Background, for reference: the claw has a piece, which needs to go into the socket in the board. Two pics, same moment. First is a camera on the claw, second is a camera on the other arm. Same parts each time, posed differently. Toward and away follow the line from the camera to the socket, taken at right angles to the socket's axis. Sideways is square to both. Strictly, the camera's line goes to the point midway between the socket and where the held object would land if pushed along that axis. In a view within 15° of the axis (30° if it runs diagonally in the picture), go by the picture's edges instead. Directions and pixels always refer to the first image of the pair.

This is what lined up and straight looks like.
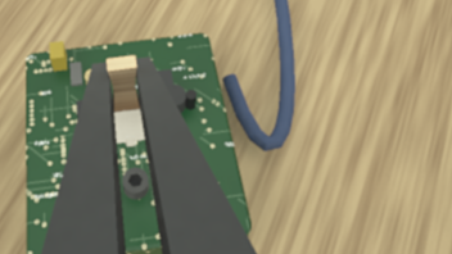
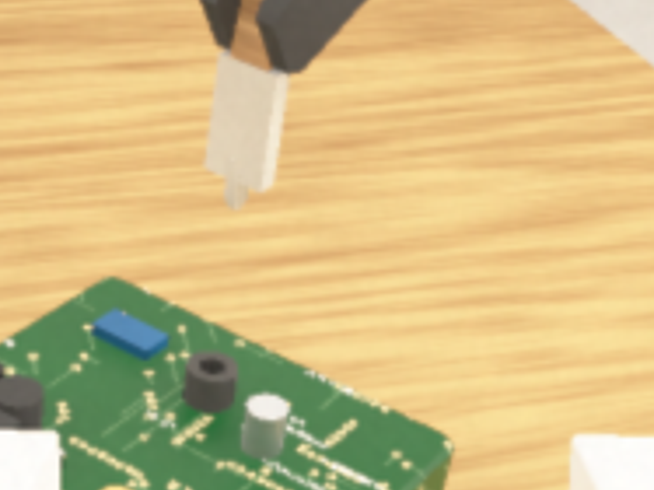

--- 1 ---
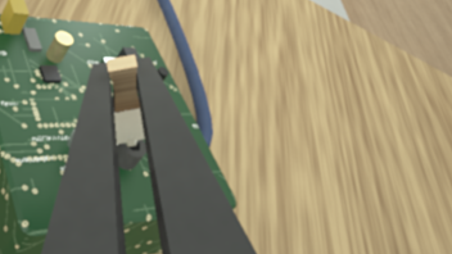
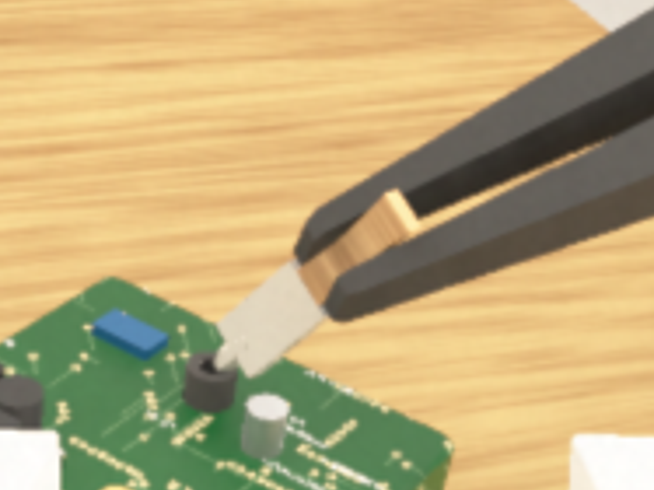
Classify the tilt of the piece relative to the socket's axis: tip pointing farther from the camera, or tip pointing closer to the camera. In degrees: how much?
Farther, 30°

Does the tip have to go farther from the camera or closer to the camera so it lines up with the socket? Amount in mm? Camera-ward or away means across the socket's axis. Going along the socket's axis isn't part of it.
Farther, 1 mm

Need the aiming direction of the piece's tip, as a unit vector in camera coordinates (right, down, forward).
[0.04, 0.60, 0.80]

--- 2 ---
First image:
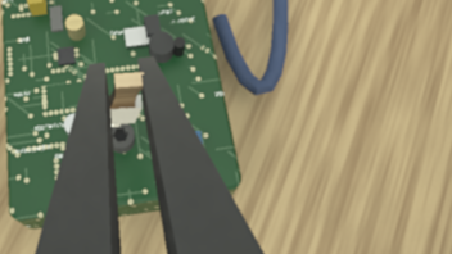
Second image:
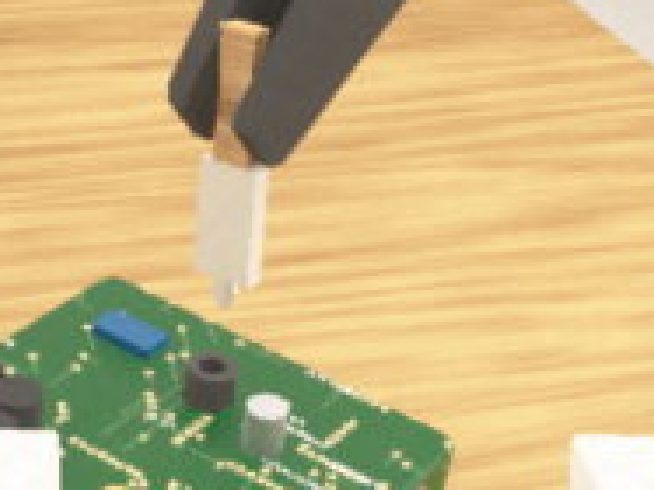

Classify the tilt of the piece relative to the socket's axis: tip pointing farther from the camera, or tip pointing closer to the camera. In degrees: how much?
Farther, 5°

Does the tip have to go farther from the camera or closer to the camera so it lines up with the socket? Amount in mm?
Closer, 1 mm

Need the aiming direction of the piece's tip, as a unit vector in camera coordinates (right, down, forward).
[-0.11, 0.40, 0.91]
